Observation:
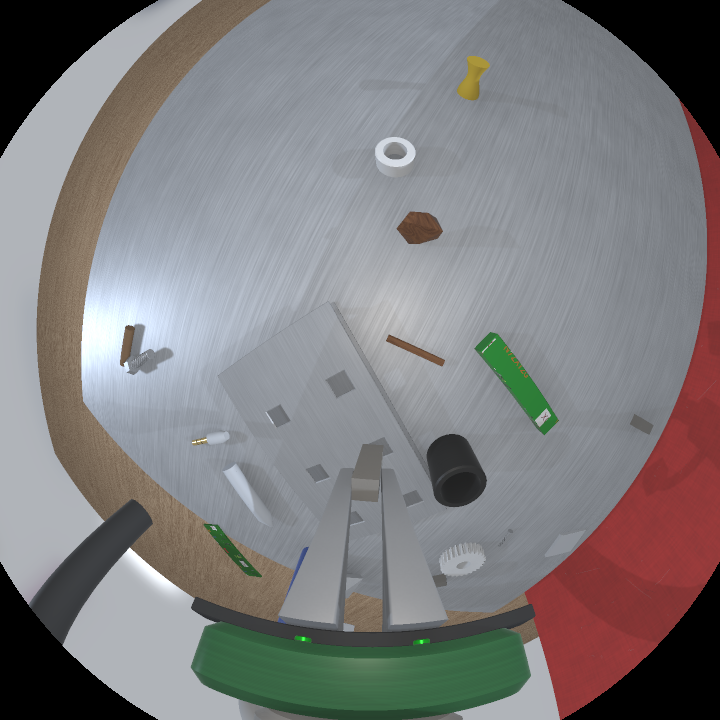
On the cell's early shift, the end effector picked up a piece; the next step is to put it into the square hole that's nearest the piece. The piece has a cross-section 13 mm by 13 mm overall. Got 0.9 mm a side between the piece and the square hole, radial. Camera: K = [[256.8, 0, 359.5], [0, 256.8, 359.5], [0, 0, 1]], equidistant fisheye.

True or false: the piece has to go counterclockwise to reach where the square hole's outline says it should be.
True.

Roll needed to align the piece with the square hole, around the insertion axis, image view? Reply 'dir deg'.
ccw 30

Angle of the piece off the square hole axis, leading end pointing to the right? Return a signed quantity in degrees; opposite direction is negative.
1

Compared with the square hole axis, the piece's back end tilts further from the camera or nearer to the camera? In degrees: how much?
nearer, 7°

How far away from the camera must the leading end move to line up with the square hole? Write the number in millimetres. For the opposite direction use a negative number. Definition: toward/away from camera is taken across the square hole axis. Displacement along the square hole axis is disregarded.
14

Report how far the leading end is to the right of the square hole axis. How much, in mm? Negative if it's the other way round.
-4

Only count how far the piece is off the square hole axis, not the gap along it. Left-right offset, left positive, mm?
4 mm

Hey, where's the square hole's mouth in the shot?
[379, 449]

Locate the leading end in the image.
[372, 453]

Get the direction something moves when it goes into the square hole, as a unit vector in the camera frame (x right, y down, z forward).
[0.12, -0.20, 0.97]

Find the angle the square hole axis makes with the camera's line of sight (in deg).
31°

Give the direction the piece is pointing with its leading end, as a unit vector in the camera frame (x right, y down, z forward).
[0.13, -0.07, 0.99]

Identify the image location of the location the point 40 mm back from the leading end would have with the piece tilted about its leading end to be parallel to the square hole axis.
[366, 495]

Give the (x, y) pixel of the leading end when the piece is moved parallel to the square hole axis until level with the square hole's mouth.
[375, 432]
